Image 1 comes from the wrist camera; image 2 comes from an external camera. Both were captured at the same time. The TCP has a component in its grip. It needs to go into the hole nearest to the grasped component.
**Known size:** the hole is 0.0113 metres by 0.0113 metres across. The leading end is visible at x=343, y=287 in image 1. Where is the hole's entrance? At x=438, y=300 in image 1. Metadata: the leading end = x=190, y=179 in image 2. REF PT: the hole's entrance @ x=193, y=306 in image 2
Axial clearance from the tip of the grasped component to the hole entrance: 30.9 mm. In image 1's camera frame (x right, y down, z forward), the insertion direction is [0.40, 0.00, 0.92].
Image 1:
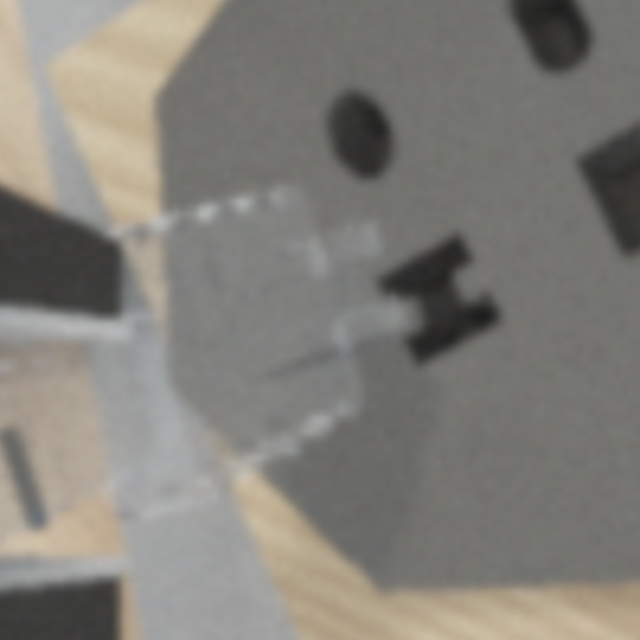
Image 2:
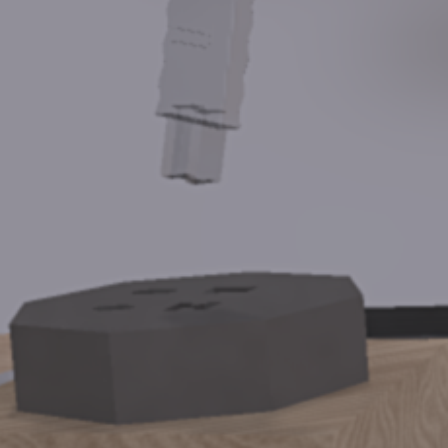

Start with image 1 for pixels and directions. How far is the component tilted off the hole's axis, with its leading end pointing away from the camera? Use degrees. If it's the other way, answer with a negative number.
7
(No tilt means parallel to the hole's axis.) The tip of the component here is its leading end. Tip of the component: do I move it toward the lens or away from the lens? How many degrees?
Toward the lens, 7°
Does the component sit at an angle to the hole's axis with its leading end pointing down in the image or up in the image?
Up
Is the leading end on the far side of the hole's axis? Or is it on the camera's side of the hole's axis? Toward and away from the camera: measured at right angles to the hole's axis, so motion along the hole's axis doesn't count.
Camera's side
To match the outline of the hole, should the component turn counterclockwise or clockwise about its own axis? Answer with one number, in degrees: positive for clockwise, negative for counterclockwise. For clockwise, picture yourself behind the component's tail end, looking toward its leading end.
-13
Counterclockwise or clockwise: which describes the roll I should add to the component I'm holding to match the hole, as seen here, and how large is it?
Counterclockwise, 13°.
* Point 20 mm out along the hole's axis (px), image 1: x=371, y=286
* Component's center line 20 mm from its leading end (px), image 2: x=200, y=97
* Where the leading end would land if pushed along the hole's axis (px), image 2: x=200, y=305
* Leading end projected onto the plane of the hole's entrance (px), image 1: x=451, y=309
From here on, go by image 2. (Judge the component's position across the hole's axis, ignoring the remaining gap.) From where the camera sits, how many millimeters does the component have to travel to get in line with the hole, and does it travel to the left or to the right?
1.8 mm, to the left
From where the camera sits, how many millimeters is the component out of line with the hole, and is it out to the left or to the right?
1.8 mm, to the right
